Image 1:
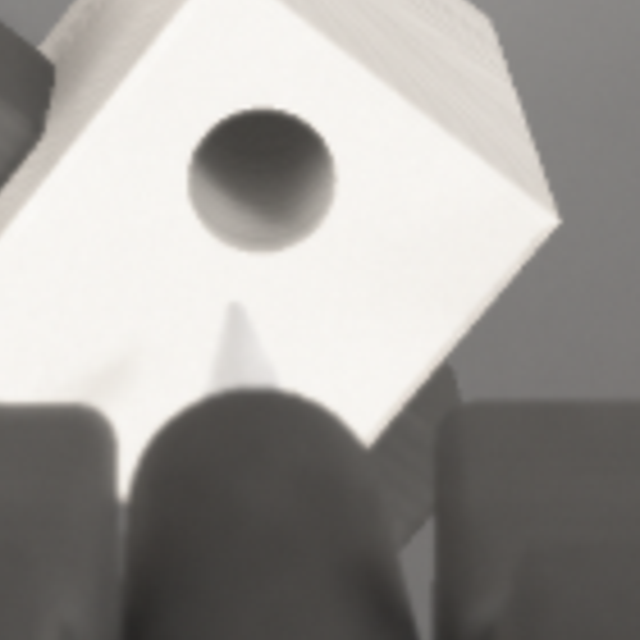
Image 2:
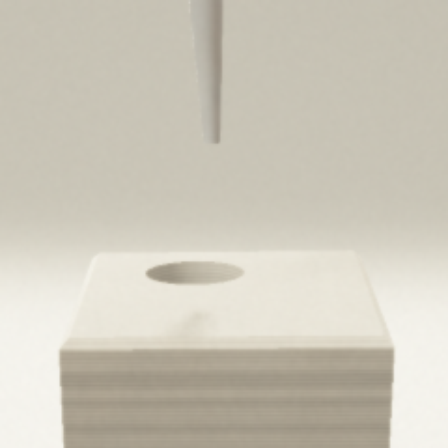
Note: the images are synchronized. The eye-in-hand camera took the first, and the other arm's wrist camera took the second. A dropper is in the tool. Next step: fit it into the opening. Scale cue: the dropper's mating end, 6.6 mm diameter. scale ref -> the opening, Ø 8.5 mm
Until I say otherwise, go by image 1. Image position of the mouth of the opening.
(261, 181)

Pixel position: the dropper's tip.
(235, 313)

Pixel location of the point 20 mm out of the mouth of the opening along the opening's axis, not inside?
(264, 277)

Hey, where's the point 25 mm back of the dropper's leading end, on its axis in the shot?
(245, 415)

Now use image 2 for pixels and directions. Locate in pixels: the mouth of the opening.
(194, 272)

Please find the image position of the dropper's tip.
(212, 143)

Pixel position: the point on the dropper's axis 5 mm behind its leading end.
(209, 77)

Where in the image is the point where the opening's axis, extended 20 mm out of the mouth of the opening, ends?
(192, 26)

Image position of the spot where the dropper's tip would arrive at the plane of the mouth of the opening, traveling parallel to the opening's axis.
(212, 285)

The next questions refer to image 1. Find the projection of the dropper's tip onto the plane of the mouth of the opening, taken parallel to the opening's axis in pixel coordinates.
(235, 256)

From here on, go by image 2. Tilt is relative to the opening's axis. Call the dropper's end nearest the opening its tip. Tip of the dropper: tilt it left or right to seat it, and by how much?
Left by 2.4°

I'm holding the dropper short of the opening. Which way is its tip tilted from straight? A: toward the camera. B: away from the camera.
A

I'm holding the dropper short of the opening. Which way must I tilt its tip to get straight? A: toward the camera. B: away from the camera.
B

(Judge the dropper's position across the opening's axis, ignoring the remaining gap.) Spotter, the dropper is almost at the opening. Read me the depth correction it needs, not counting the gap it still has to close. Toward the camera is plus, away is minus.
-4.4 mm

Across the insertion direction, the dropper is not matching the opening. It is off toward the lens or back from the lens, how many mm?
Toward the lens, 4.4 mm.

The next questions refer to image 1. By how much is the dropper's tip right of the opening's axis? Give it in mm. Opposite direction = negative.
-1.4

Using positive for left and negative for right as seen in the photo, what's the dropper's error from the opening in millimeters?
+1.4 mm
